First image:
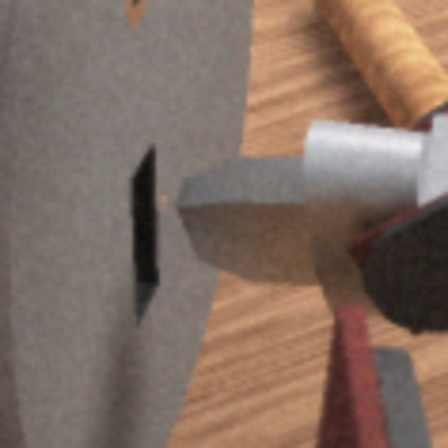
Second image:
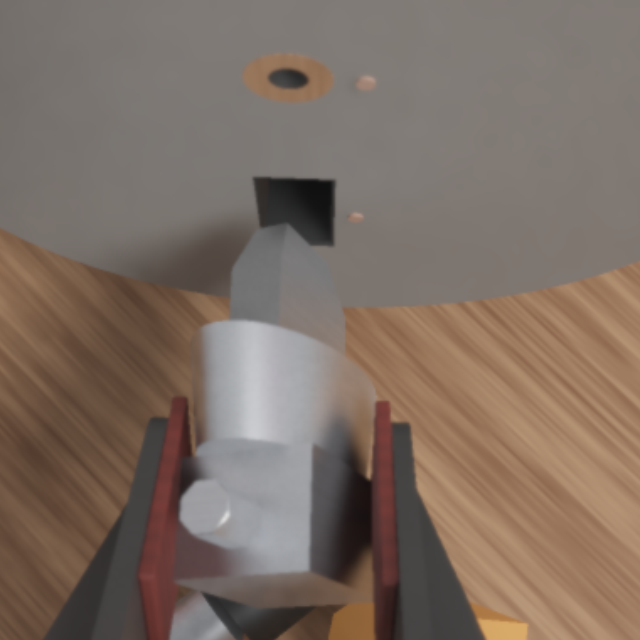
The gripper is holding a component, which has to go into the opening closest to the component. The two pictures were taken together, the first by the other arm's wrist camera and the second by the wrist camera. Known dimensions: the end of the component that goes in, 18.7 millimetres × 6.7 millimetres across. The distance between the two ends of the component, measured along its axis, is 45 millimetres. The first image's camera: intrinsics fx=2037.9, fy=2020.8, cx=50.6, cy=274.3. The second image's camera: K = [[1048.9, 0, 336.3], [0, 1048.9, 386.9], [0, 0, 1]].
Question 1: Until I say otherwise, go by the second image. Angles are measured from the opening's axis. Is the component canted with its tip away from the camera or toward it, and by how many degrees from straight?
Tip away from the camera, 6°
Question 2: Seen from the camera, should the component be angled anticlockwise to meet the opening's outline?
No
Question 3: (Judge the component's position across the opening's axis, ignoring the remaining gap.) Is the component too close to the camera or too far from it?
Too close
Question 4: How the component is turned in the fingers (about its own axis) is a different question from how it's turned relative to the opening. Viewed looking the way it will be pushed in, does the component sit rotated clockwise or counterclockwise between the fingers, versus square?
counterclockwise
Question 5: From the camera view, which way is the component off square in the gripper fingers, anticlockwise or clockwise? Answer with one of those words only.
anticlockwise
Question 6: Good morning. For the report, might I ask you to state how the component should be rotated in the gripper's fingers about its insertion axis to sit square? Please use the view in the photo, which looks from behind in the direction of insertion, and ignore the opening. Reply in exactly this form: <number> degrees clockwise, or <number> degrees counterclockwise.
25 degrees clockwise
